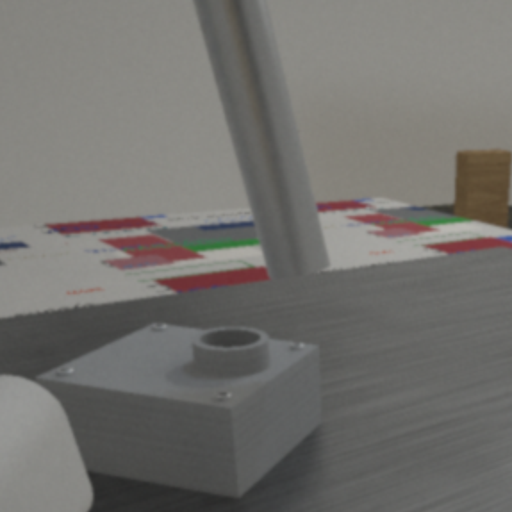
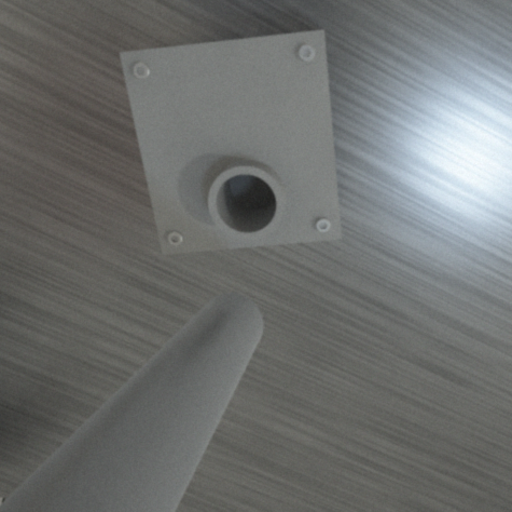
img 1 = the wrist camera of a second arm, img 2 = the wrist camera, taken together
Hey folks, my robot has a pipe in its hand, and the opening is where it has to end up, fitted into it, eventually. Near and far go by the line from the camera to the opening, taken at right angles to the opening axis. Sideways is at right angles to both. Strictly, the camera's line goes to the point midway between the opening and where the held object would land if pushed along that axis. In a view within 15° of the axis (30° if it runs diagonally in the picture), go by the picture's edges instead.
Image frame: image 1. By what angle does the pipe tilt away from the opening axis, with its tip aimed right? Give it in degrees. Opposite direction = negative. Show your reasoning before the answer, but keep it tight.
Tip at (300, 271)
50 mm back along its center line: (249, 76)
If it were straight, that would be at (291, 73)
The difference has a component of 41.4 px left
At about 4.04 px/mm, that's 41.4 / 4.04 = 10.2 mm
Its rear end leans asin(10.2 / 50) = 12° that way, so its tip points right
Answer: 12
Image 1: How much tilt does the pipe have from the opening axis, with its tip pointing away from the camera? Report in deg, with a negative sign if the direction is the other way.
-5
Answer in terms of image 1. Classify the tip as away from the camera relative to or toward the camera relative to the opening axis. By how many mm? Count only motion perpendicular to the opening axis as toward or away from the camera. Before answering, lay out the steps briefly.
Image 1: tip at (300, 271), opening at (230, 338)
Image 2: tip at (231, 324), opening at (246, 204)
Let g be the gap along the axis, d the offset away from image 1's camera, and s the offset to the right in image 1
s ≈ 21.1 mm
In image 1 it looks 17.9 mm out along the axis: 0.95 g + 0.31 d - 0.01 s = 17.9
In image 2 it looks 31.2 mm out along the axis: 0.31 g - 0.83 d + 0.47 s = 31.2
Solving: g = 24.5 mm, d = -16.5 mm
Answer: toward, 16.5 mm
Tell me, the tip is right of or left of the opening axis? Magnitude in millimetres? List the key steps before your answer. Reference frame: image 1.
Tip at (300, 271), opening at (230, 338)
Gap along the axis ≈ 24.4 mm
Pushed straight in, it lands at (303, 353)
Its miss has a component of 72.3 px right
Scale that way ≈ 3.42 px/mm
Offset = 72.3 / 3.42 = 21.1 mm
Answer: right, 21.1 mm
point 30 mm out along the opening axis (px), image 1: (221, 238)
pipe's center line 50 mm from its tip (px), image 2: (175, 402)
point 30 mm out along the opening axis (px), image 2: (230, 238)
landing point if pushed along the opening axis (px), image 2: (243, 286)
